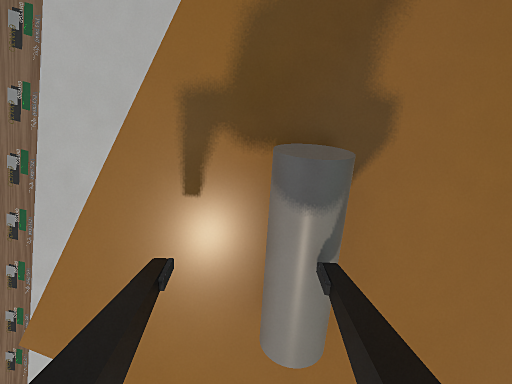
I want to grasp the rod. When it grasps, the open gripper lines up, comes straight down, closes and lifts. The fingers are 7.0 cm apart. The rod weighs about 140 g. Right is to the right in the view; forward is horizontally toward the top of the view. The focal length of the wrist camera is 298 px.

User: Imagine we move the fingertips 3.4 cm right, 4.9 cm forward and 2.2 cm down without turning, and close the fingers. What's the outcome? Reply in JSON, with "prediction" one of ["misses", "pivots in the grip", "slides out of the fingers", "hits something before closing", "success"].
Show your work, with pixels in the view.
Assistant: Open fingertips: (244, 153) and (380, 158)
Their height above the table: 2.0 cm
Way in: clear.
The fingers overlap it by 2.1 cm from their tips.
Width at the pads: 4.0 cm
Once gripped, the pads press on it about 5° from head-on.
Weight: about 140 g
Center of mass: (301, 256), 6.0 cm horizontally from the middle of where it's gripped
The pads can hold that.
Answer: {"prediction": "success"}

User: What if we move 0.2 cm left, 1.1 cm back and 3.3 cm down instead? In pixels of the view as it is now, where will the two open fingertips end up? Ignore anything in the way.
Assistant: (186, 248) and (301, 251)

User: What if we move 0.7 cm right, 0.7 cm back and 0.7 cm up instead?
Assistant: (186, 284) and (333, 288)

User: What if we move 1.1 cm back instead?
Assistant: (176, 282) and (315, 285)
